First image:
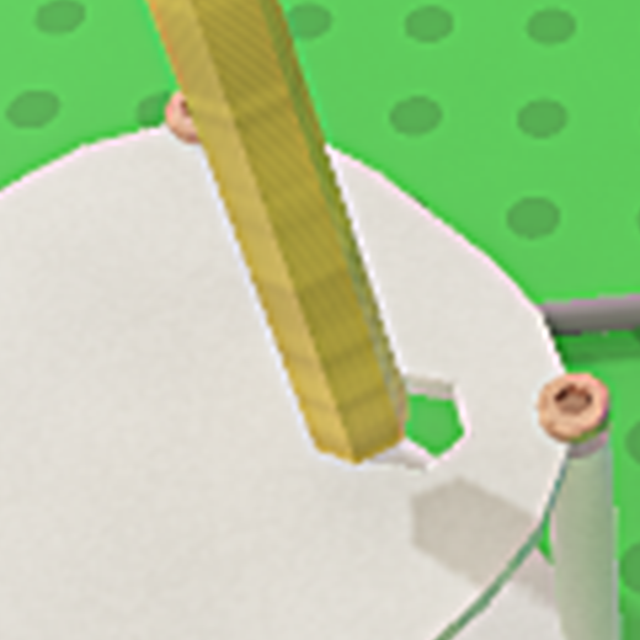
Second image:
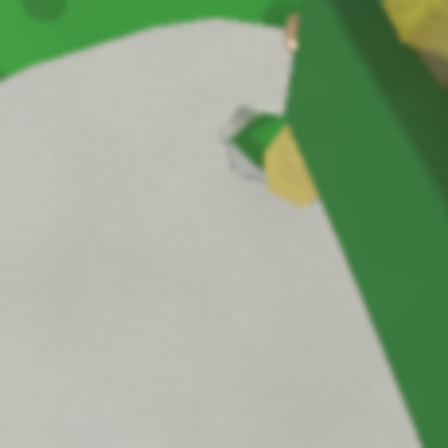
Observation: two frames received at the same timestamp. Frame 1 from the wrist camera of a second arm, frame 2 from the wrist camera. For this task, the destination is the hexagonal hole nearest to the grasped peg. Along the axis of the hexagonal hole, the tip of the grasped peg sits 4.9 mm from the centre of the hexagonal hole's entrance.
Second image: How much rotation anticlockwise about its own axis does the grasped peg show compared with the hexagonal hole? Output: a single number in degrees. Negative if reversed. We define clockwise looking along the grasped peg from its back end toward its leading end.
-17
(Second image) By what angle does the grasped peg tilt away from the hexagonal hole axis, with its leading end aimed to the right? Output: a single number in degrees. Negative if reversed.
+9
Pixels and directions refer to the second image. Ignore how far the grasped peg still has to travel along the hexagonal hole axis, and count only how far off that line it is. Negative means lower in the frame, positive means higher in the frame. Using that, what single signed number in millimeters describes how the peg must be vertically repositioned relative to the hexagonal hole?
+4 mm
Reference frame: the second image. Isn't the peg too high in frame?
No
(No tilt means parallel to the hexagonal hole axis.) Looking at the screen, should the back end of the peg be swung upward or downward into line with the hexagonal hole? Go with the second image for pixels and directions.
upward
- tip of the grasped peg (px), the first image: (362, 424)
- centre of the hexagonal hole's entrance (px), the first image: (410, 421)
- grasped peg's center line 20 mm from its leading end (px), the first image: (290, 218)
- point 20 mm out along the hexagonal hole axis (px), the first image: (381, 248)
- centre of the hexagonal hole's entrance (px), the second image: (263, 141)
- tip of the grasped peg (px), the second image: (299, 171)
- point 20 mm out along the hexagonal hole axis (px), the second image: (328, 91)
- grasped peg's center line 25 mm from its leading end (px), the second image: (342, 125)
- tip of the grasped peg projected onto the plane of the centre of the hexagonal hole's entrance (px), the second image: (284, 181)
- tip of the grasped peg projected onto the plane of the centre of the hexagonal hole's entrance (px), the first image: (369, 463)
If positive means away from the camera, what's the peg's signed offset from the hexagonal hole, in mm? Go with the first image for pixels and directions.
-3 mm
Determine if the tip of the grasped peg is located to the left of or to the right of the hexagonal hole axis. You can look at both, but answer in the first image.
left
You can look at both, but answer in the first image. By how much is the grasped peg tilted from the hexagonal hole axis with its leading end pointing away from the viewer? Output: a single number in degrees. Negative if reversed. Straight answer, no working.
-8
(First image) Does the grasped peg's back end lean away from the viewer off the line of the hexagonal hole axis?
yes
